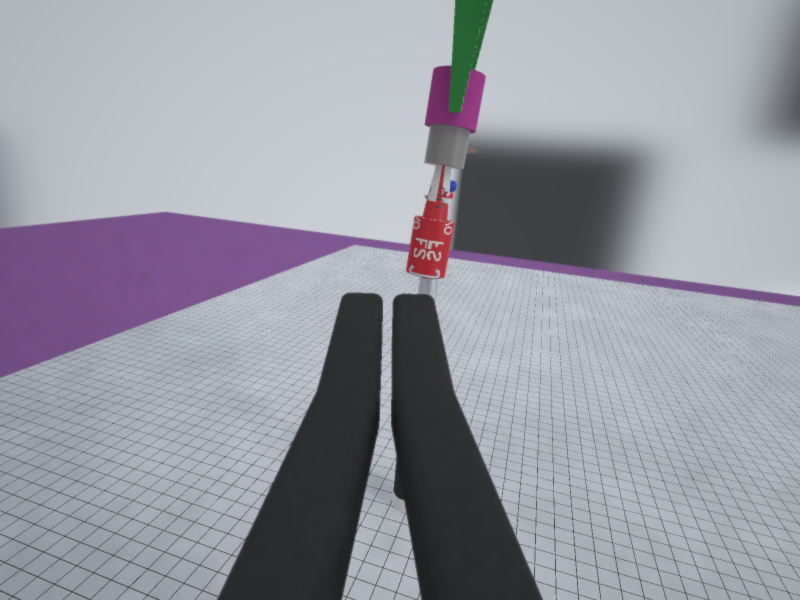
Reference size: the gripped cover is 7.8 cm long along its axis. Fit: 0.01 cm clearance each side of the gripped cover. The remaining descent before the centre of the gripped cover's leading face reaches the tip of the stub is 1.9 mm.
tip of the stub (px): (429, 276)
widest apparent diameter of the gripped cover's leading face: 40 px
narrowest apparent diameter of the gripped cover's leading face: 7 px
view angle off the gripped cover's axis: 80 deg
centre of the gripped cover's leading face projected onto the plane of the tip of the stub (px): (424, 278)
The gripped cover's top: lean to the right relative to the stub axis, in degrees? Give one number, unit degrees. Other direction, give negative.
4
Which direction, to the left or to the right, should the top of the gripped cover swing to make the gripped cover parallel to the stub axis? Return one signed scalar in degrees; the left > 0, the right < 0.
4
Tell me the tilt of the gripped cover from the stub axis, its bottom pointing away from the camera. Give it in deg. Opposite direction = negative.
-3
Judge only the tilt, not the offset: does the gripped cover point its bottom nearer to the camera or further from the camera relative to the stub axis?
nearer
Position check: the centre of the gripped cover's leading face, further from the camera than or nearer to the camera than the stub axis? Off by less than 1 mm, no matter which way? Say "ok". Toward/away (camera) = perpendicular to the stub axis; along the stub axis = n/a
nearer
